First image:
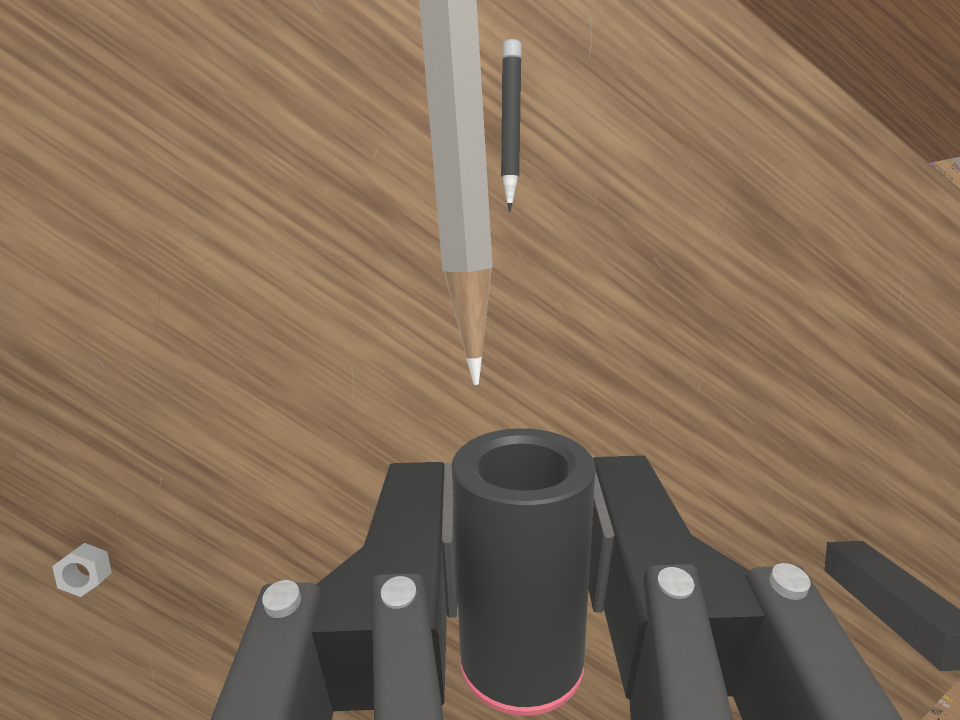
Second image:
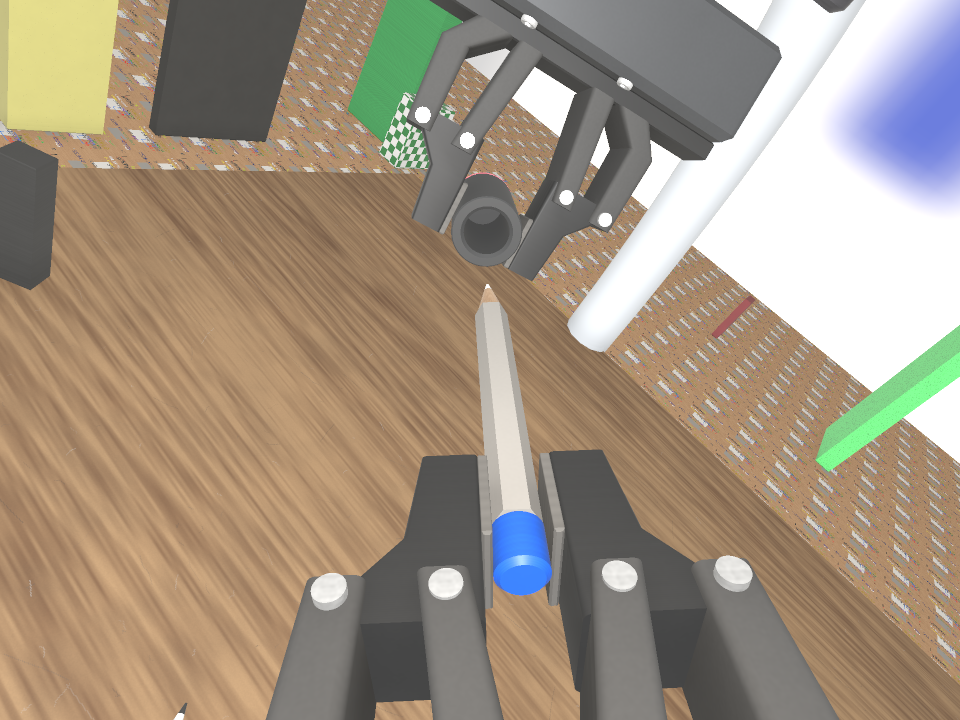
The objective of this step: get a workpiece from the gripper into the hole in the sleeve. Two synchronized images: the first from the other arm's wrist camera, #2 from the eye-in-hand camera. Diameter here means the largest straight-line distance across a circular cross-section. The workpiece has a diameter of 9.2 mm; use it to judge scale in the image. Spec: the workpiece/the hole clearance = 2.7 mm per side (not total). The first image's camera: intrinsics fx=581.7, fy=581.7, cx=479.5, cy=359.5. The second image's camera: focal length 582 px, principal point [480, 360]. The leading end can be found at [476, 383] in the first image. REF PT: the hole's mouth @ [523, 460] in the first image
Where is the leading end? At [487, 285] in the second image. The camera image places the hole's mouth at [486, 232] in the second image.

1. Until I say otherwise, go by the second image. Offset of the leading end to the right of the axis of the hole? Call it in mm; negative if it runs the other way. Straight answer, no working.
-1.9
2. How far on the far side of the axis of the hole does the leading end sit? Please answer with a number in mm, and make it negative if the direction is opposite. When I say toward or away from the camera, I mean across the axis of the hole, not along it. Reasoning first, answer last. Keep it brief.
The second image: leading end at [487, 285], hole at [486, 232]
The first image: leading end at [476, 383], hole at [523, 460]
Let g be the gap along the axis, d the offset away from the second image's camera, and s the offset to the right in the second image
s ≈ -1.9 mm
In the second image it looks 16.0 mm out along the axis: 0.27 g + 0.96 d + 0.02 s = 16.0
In the first image it looks 13.0 mm out along the axis: 0.86 g + 0.38 d - 0.34 s = 13.0
Solving: g = 8.0 mm, d = 14.5 mm
Answer: +14.5
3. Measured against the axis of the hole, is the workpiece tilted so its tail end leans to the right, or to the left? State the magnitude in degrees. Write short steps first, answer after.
Leading end at [487, 285]
50 mm back along its center line: [497, 371]
If it were straight, that would be at [495, 358]
The difference has a component of 0.3 px to the right
At about 4.16 px/mm, that's 0.3 / 4.16 = 0.1 mm
Its tail end leans asin(0.1 / 50) = 0° that way
Answer: 0°
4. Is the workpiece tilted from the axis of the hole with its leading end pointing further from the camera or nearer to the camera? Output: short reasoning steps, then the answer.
Leading end at [487, 285]
50 mm back along its center line: [497, 371]
If it were straight, that would be at [495, 358]
The difference has a component of 13.5 px further from the camera
At about 3.67 px/mm, that's 13.5 / 3.67 = 3.7 mm
Its tail end leans asin(3.7 / 50) = 4° that way, so its leading end points nearer to the camera
Answer: Nearer
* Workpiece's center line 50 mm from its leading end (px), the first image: [452, 65]
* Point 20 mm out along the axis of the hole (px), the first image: [523, 340]
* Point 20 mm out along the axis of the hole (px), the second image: [489, 251]
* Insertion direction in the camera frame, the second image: [-0.03, -0.46, 0.89]
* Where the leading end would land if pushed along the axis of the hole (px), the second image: [486, 276]
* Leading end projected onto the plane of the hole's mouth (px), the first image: [477, 424]
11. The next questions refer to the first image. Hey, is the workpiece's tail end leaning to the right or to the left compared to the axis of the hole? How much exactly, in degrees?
Left, 3°
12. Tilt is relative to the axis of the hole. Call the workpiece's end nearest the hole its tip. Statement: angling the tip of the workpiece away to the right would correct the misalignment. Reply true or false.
false
